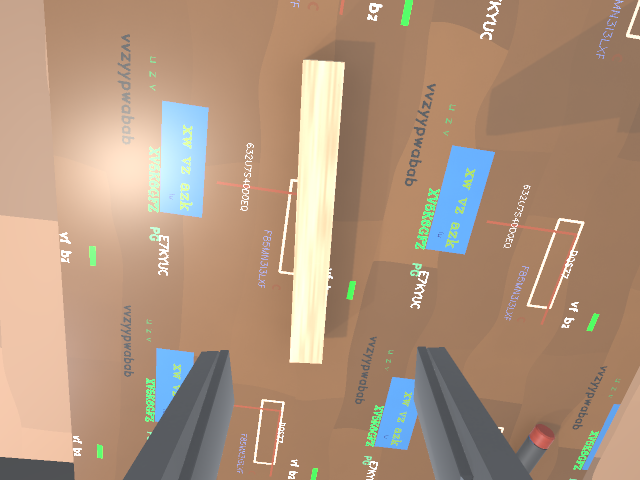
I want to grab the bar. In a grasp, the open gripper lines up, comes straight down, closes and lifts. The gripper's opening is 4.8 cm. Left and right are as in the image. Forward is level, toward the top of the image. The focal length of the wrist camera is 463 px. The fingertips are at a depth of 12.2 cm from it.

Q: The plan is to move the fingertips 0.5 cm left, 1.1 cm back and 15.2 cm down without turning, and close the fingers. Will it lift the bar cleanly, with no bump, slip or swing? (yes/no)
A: yes
